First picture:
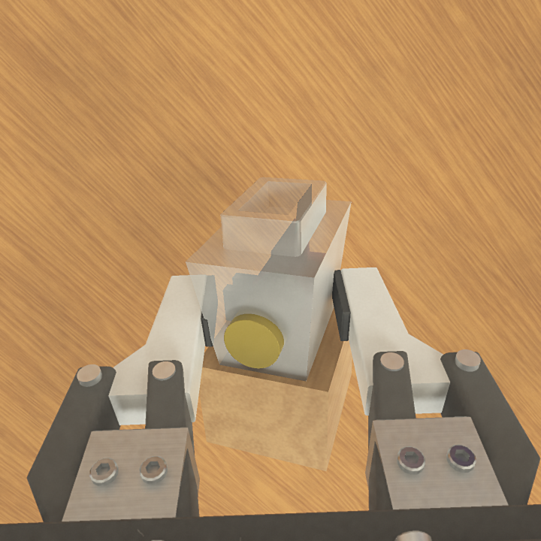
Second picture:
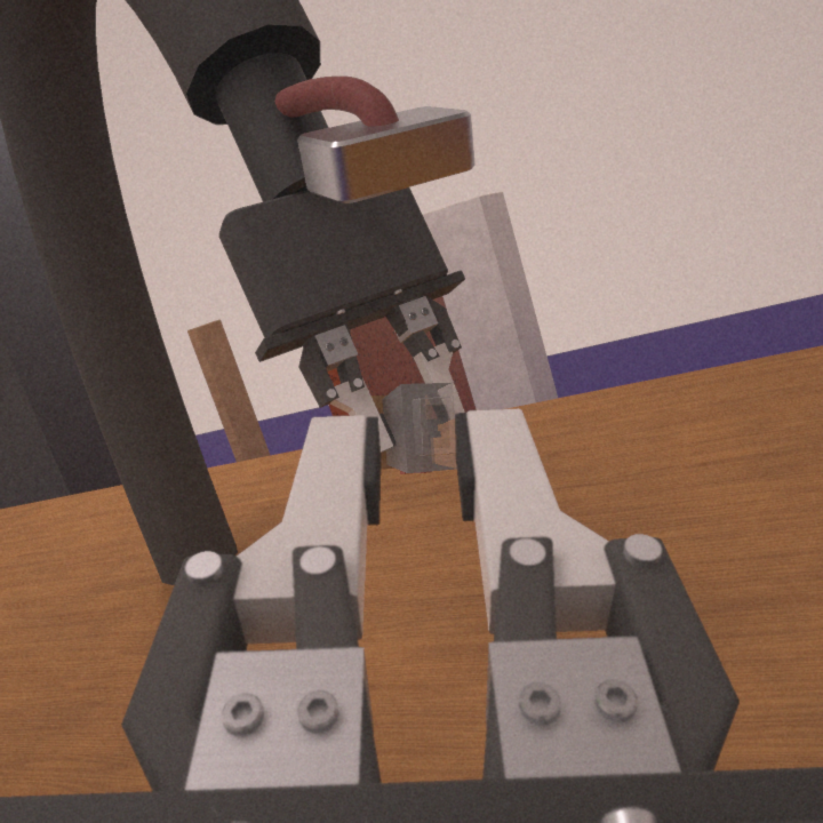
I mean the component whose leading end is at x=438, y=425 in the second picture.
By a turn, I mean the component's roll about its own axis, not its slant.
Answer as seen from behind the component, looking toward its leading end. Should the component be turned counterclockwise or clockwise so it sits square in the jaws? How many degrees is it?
clockwise, 19°

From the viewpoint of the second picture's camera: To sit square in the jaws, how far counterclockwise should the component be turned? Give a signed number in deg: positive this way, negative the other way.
19

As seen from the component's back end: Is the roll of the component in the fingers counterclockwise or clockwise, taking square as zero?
counterclockwise
